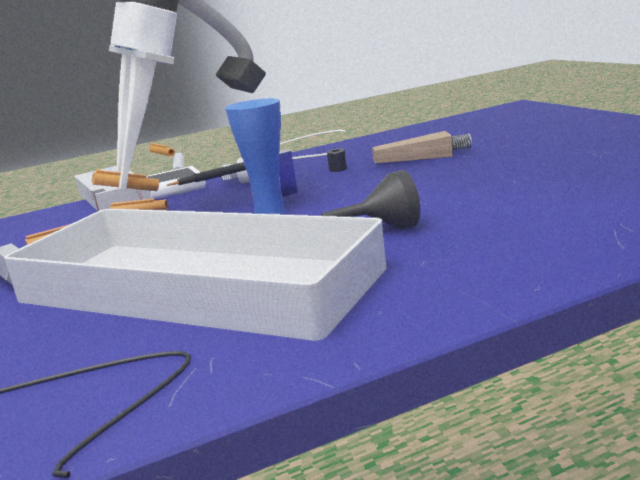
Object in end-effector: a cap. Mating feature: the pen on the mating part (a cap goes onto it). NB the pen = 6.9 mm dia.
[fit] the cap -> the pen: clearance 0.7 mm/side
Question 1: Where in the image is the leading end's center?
[157, 185]
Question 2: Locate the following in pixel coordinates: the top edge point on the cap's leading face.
[157, 179]
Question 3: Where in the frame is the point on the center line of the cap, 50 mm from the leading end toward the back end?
[101, 179]
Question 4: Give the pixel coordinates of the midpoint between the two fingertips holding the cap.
[119, 188]
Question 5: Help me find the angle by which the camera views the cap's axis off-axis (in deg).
71°
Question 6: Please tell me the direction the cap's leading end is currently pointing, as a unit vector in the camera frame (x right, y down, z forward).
[0.84, 0.06, 0.55]
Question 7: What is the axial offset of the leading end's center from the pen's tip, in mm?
9.1 mm
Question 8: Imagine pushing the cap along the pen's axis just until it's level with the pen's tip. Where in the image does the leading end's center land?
[167, 182]
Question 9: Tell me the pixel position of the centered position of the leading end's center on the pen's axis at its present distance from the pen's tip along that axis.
[157, 187]
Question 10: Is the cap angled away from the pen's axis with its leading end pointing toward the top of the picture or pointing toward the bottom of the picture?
Down
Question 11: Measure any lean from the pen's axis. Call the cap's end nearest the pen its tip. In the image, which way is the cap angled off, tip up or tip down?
Tip down
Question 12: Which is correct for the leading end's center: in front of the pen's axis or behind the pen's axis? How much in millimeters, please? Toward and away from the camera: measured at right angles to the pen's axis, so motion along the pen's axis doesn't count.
Can't tell exactly from this view: probably between 16.0 mm in front and 1.0 mm behind. A closer look or another angle would help.
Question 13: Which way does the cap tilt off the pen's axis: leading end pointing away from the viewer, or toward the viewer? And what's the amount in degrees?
Away, 9°
